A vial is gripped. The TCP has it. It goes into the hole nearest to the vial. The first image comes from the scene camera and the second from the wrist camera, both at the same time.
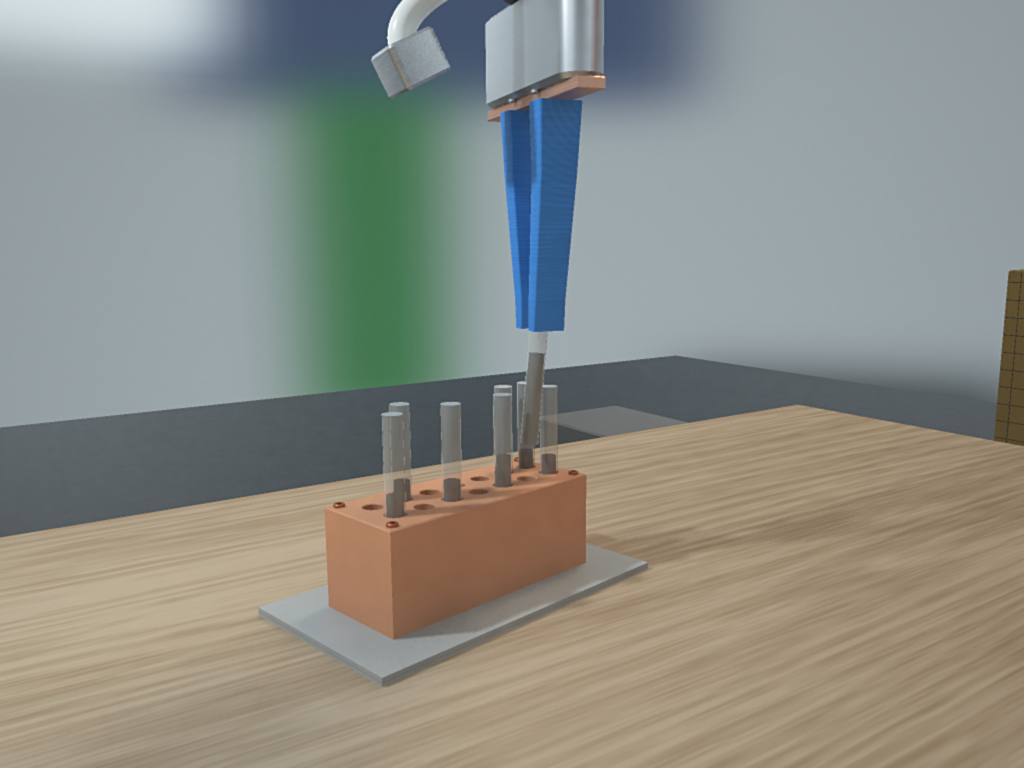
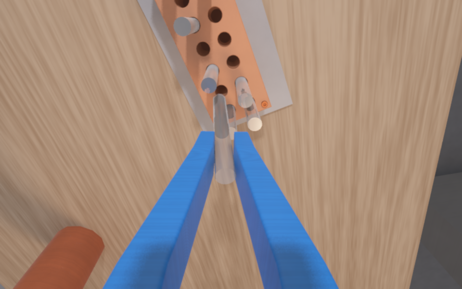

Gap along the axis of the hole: 21 mm
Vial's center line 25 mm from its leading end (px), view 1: x=532, y=401
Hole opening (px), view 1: x=526, y=478
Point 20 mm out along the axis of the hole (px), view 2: x=220, y=97
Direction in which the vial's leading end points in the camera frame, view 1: [-0.08, 0.99, 0.07]
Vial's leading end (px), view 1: x=529, y=443
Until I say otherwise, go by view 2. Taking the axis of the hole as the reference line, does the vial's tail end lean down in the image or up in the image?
Down
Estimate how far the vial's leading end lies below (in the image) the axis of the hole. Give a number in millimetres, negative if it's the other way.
1
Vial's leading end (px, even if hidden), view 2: x=219, y=99
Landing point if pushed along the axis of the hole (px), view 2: x=219, y=92
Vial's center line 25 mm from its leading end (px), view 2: x=220, y=113
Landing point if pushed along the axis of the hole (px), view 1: x=529, y=478
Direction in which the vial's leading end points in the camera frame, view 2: [-0.07, -0.56, 0.83]
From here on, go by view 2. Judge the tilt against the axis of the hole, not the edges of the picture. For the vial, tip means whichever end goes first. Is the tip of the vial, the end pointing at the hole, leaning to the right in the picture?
No
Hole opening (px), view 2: x=221, y=91
